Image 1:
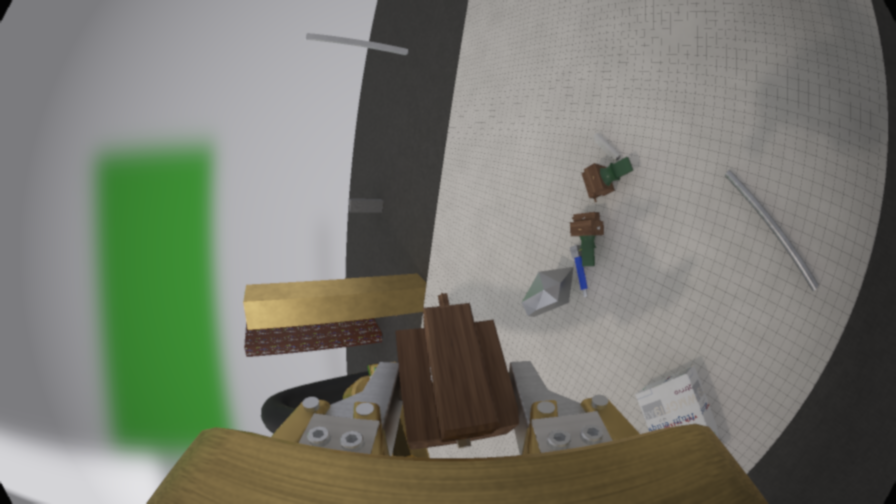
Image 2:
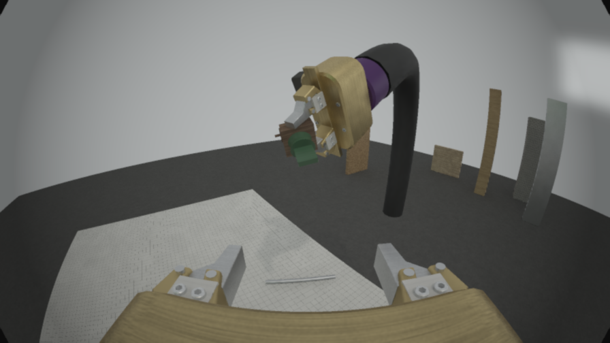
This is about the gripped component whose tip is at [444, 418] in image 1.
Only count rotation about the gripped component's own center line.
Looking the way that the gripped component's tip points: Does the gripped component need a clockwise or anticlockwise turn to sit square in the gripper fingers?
Clockwise
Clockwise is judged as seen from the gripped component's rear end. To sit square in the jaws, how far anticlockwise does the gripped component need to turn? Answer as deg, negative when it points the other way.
-10
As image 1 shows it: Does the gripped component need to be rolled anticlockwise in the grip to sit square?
No
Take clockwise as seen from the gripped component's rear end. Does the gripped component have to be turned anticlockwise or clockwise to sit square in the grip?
Clockwise
